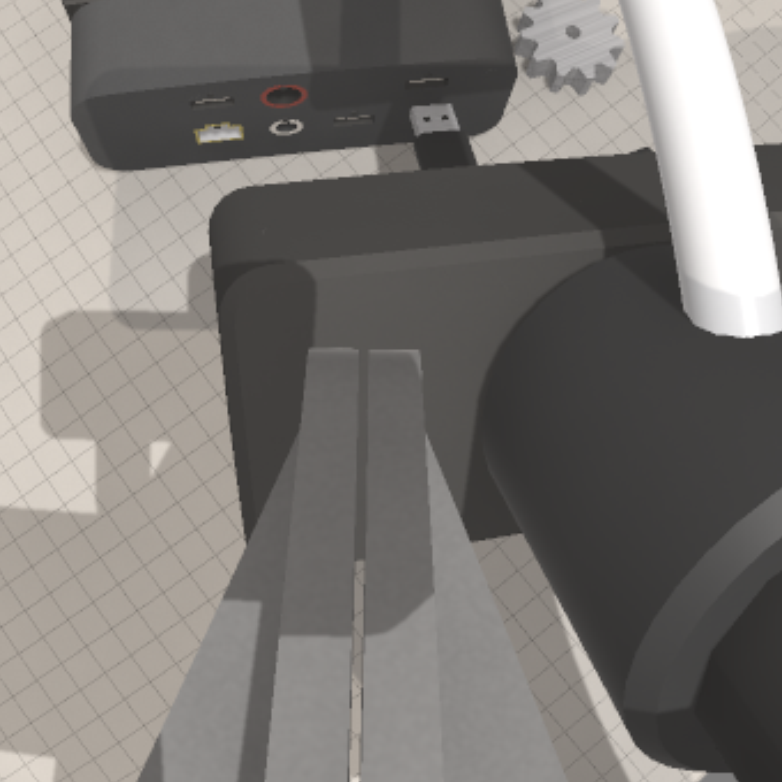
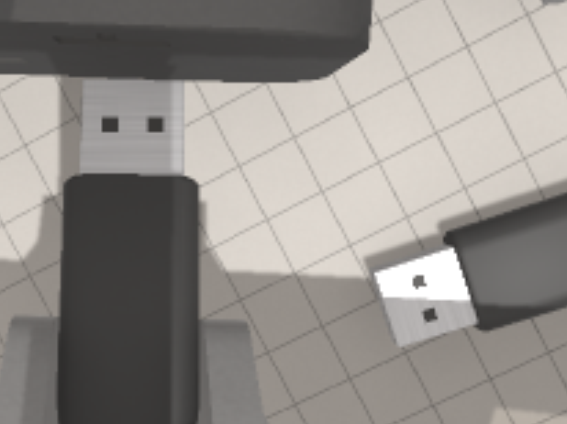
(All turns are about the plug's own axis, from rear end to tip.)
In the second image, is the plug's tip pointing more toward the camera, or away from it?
away
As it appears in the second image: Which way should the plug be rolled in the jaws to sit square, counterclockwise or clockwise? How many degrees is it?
0°
